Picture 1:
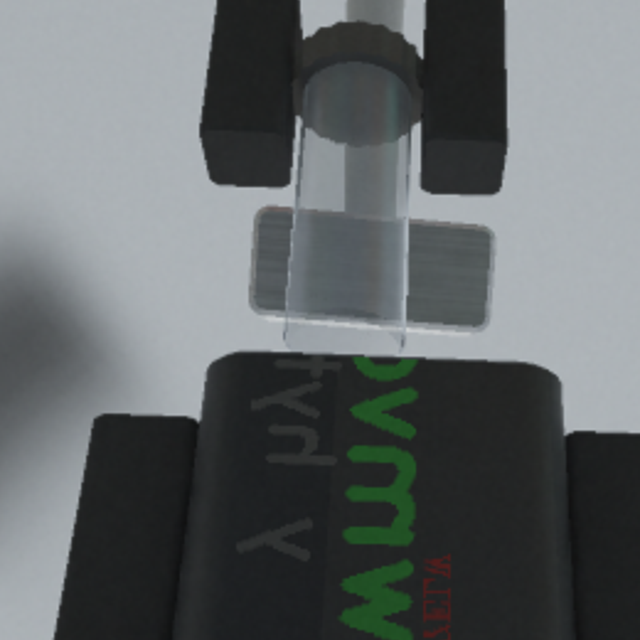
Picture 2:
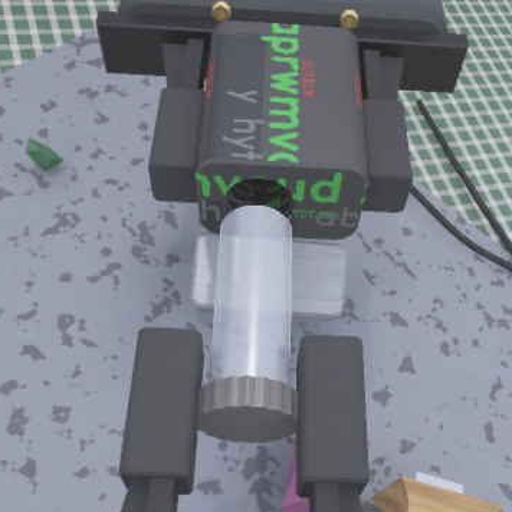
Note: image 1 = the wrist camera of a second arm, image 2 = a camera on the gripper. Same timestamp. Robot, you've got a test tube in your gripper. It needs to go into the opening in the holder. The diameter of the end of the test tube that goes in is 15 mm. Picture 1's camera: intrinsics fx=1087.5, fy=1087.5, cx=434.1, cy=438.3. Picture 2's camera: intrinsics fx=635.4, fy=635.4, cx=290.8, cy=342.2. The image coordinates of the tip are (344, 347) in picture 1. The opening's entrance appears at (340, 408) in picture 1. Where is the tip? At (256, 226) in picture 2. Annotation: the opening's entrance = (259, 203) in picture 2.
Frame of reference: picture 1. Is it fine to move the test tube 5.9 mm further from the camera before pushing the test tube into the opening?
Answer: No. That move goes the wrong way. Tilt the test tube's rear end 3° further from the camera, pivoting on its tip. Shift the test tube 5.9 mm nearer to the camera. Then slide it straight in.

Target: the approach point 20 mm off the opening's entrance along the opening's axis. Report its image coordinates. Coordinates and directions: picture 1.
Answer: (348, 266)

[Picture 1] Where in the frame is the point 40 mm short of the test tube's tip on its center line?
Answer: (358, 98)

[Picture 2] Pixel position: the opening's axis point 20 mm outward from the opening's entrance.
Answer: (256, 273)

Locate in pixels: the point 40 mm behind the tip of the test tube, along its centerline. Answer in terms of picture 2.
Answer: (248, 401)

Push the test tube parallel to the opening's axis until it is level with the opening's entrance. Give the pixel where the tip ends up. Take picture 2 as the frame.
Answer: (258, 184)

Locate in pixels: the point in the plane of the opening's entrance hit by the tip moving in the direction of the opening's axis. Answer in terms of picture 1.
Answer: (339, 433)

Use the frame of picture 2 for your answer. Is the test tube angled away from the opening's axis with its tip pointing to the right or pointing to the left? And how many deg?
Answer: 0°

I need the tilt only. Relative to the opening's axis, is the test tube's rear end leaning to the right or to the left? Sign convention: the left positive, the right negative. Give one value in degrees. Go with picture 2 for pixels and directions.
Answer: 0
